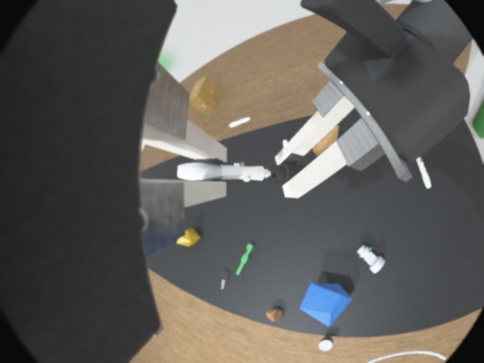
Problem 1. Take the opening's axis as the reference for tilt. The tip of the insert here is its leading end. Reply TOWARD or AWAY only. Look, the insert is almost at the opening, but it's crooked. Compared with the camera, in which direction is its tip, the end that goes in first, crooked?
AWAY

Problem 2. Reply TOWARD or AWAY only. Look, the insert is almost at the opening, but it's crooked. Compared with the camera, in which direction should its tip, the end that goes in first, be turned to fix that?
TOWARD

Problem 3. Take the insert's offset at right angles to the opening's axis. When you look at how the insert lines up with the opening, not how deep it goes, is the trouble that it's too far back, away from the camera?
No

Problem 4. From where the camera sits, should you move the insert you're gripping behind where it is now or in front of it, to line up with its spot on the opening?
Behind
